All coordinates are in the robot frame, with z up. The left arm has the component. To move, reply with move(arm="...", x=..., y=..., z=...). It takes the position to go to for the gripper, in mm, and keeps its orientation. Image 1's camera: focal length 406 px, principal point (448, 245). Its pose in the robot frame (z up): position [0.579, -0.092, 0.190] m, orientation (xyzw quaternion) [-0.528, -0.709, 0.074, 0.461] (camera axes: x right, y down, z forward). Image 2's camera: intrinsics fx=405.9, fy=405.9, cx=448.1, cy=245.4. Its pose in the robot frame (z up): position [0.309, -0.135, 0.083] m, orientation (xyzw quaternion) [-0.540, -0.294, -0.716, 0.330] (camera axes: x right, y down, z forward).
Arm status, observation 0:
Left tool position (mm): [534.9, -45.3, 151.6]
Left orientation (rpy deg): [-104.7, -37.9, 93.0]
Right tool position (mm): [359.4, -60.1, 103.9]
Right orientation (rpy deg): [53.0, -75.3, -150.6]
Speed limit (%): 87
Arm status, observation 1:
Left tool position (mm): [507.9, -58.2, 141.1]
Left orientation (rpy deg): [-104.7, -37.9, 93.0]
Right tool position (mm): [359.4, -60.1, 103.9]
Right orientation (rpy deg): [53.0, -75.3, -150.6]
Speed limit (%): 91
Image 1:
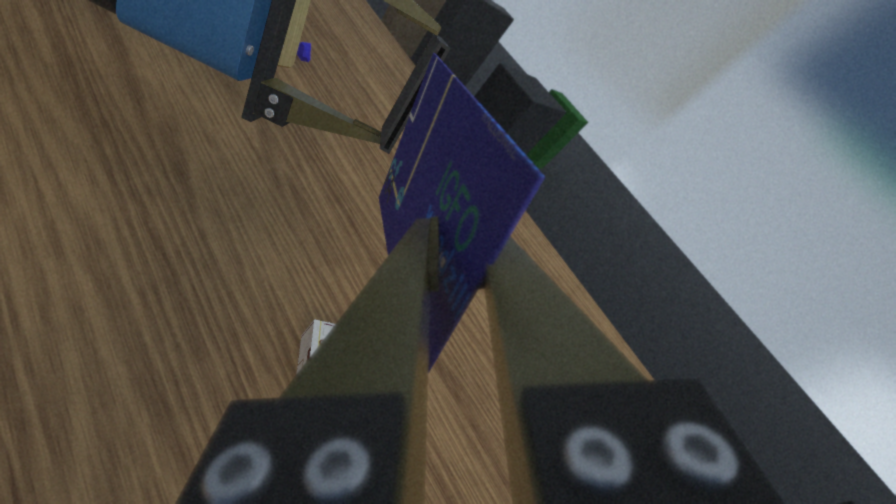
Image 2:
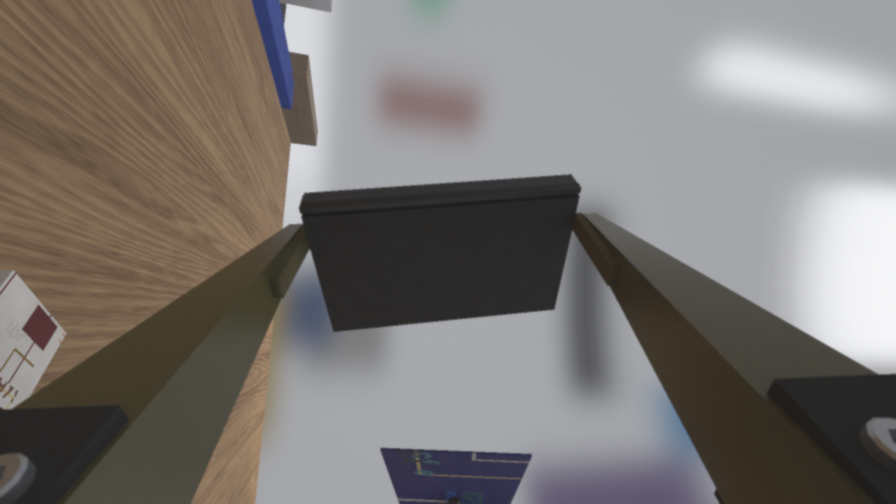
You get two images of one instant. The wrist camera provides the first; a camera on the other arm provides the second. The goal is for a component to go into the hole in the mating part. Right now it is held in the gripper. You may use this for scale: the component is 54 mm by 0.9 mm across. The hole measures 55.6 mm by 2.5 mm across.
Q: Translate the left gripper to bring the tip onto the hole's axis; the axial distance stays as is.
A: move(arm="left", x=508.3, y=-51.3, z=139.4)
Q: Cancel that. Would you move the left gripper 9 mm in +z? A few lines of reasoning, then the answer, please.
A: Now at [507.9, -58.2, 141.1]
Move by [0.0, 0.0, 9.0]
x: 507.9 + 0.0 = 507.9
y: -58.2 + 0.0 = -58.2
z: 141.1 + 9.0 = 150.1
So: move(arm="left", x=507.9, y=-58.2, z=150.1)
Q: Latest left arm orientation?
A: [-104.7, -37.9, 93.0]
